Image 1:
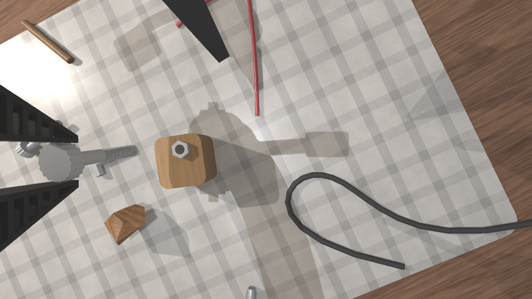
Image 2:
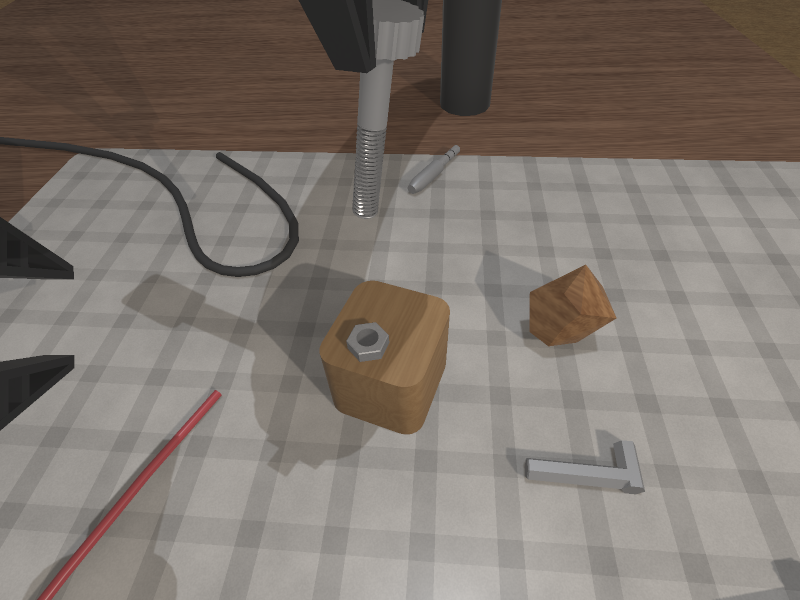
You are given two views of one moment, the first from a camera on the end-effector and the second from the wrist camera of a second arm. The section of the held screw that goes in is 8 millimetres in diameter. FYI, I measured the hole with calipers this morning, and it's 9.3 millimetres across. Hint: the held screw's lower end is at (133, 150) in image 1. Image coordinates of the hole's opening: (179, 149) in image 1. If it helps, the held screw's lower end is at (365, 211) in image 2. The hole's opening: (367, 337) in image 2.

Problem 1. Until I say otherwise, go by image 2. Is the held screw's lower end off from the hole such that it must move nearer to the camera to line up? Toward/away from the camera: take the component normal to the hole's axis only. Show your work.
Image 2: tip at (365, 211), hole at (367, 337)
Image 1: tip at (133, 150), hole at (179, 149)
Let g be the gap along the axis, d the offset away from image 2's camera, and s the offset to the right in image 2
s ≈ 4.6 mm
In image 2 it looks 38.3 mm out along the axis: 0.6 g + 0.8 d - 0.02 s = 38.3
In image 1 it looks 30.4 mm out along the axis: 0.38 g - 0.56 d + 0.74 s = 30.4
Solving: g = 67.3 mm, d = -2.5 mm
So: No

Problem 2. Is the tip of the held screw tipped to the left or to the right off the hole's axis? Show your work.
Tip at (365, 211)
50 mm back along its center line: (379, 33)
If it were straight, that would be at (345, 34)
The difference has a component of 33.8 px to the right
At about 4.38 px/mm, that's 33.8 / 4.38 = 7.7 mm
Its tail end leans asin(7.7 / 50) = 9° that way, so its tip points to the left
So: Left

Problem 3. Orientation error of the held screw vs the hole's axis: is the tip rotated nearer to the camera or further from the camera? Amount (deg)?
Nearer, 1°
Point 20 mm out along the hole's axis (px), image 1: (170, 149)
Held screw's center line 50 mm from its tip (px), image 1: (64, 161)
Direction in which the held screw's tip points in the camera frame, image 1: [0.19, -0.11, 0.97]
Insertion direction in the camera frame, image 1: [0.08, -0.01, 1.00]
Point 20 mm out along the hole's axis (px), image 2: (363, 306)
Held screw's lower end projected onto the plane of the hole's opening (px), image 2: (379, 341)
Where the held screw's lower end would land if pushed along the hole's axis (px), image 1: (174, 150)

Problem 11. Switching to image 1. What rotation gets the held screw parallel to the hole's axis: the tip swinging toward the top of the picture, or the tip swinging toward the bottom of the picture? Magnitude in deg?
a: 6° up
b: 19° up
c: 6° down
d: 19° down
c

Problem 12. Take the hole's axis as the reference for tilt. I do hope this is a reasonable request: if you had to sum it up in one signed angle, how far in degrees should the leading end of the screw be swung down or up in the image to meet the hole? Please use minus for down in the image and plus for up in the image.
-6°

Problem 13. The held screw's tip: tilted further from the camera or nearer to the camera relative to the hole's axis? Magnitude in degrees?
Nearer, 7°

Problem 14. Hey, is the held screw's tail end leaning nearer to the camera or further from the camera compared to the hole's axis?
Further
